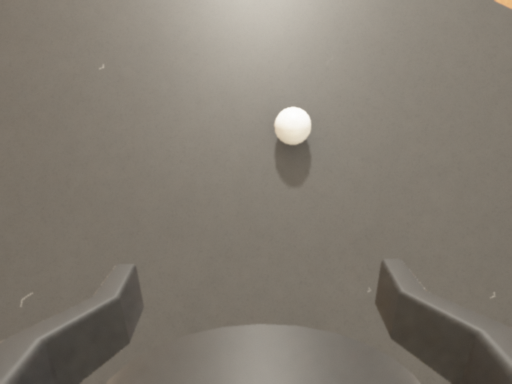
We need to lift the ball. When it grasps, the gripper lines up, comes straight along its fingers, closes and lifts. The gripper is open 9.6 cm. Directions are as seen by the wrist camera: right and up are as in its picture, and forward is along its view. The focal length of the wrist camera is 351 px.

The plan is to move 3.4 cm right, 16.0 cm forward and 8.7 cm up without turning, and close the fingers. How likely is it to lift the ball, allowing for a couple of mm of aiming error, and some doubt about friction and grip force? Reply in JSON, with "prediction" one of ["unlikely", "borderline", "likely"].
{"prediction": "likely"}

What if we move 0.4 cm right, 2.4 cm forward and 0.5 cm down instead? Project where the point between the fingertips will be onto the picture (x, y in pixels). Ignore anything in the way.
[267, 281]
